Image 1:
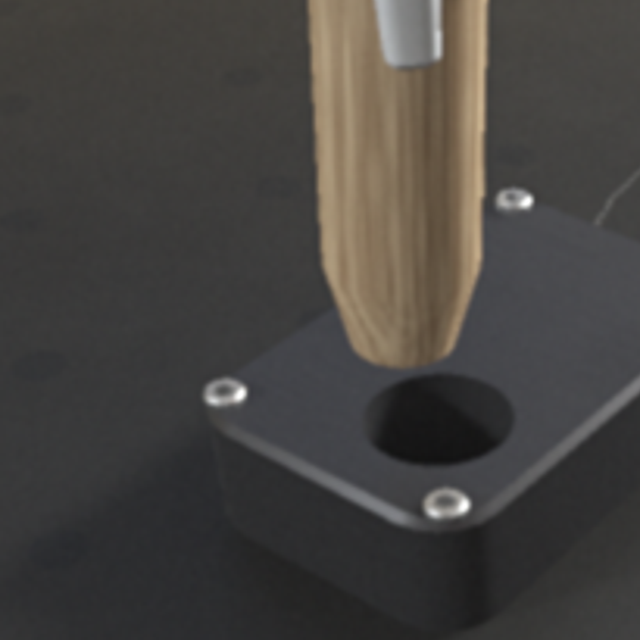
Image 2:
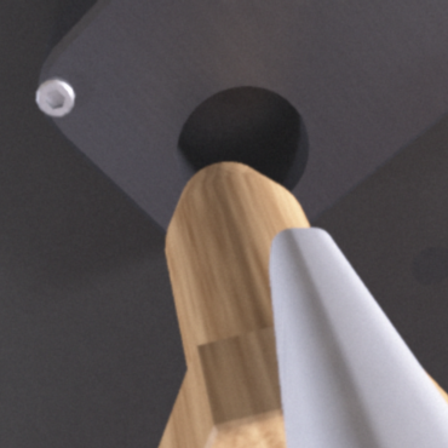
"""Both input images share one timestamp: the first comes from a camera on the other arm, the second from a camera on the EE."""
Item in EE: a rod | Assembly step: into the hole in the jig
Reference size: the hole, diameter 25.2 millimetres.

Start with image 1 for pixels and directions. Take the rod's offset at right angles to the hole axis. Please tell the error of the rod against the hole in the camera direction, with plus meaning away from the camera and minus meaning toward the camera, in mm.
-2 mm
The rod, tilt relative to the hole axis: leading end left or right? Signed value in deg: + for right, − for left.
-3.2
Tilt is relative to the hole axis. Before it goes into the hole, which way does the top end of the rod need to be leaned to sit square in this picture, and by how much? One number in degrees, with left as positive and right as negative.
3.2°
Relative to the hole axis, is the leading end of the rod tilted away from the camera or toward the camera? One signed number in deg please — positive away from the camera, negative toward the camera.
-1.0
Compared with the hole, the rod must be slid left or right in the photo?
Right
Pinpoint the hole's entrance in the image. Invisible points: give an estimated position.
[438, 418]
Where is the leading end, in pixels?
[402, 338]
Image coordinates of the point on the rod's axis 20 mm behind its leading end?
[401, 223]
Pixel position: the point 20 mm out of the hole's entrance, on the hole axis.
[431, 316]
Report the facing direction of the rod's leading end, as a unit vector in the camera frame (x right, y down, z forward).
[-0.08, 0.73, 0.68]
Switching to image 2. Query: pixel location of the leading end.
[224, 206]
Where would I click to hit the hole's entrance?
[242, 153]
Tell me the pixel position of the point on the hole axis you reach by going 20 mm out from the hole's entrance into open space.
[254, 201]
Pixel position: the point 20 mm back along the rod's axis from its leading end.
[242, 261]
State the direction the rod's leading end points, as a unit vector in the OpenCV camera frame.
[-0.12, -0.64, 0.76]
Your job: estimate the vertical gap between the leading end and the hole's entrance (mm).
18 mm
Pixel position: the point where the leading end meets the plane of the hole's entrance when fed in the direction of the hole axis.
[216, 163]
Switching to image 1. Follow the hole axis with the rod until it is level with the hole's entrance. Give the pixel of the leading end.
[410, 428]
